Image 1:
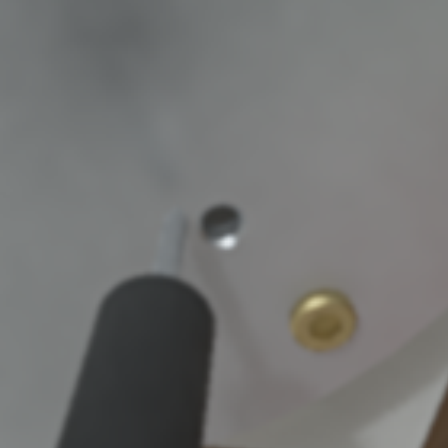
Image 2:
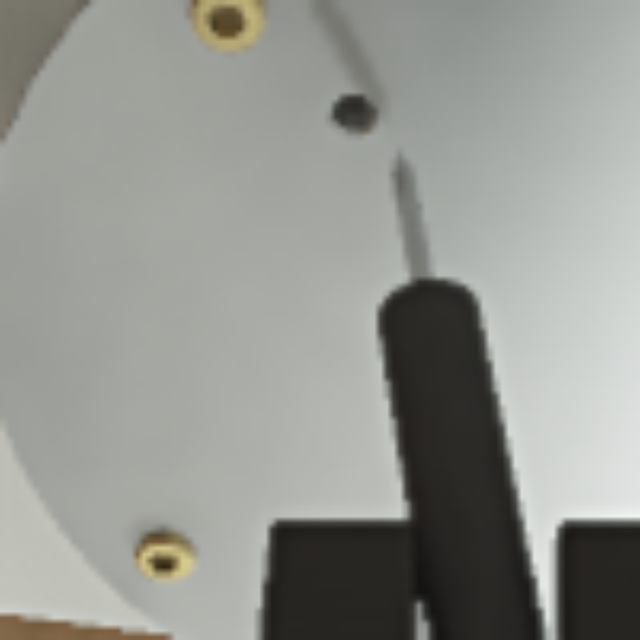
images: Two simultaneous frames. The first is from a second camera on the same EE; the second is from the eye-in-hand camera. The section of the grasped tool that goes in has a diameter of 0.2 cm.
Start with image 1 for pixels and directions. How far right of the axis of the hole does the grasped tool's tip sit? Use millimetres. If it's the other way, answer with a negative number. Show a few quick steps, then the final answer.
Leading end at [179, 208], hole at [221, 225]
Gap along the axis ≈ 1.5 mm
Pushed straight in, it lands at [177, 199]
Its miss has a component of 39.2 px left
Scale that way ≈ 12.33 px/mm
Offset = 39.2 / 12.33 = 3.2 mm
Answer: -3.2
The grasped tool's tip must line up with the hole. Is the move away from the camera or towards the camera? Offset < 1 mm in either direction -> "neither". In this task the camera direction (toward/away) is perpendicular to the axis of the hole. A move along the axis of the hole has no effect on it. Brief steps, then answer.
Image 1: leading end at [179, 208], hole at [221, 225]
Image 2: leading end at [398, 151], hole at [352, 115]
Let g be the gap along the axis, d the offset away from image 1's camera, and s the offset to the right in image 1
s ≈ -3.2 mm
In image 1 it looks -2.0 mm out along the axis: 0.5 g + 0.87 d + 0.03 s = -2.0
In image 2 it looks 2.5 mm out along the axis: 0.54 g - 0.81 d + 0.25 s = 2.5
Solving: g = 1.5 mm, d = -3.1 mm
Answer: away
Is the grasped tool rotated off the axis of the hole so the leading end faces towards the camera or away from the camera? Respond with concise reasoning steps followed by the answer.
Leading end at [179, 208]
30 mm back along its center line: [139, 407]
If it were straight, that would be at [209, 445]
The difference has a component of 43.3 px towards the camera
At about 12.93 px/mm, that's 43.3 / 12.93 = 3.3 mm
Its back end leans asin(3.3 / 30) = 6° that way, so its leading end points away from the camera
Answer: away
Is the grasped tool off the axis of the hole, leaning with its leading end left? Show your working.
Leading end at [179, 208]
30 mm back along its center line: [139, 407]
If it were straight, that would be at [209, 445]
The difference has a component of 62.5 px left
At about 17.28 px/mm, that's 62.5 / 17.28 = 3.6 mm
Its back end leans asin(3.6 / 30) = 7° that way, so its leading end points right
Answer: no
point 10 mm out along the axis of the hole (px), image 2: [347, 185]
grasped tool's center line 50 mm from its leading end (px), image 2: [484, 624]
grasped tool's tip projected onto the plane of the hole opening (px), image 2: [399, 141]
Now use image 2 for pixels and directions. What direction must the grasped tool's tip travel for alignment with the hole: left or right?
left
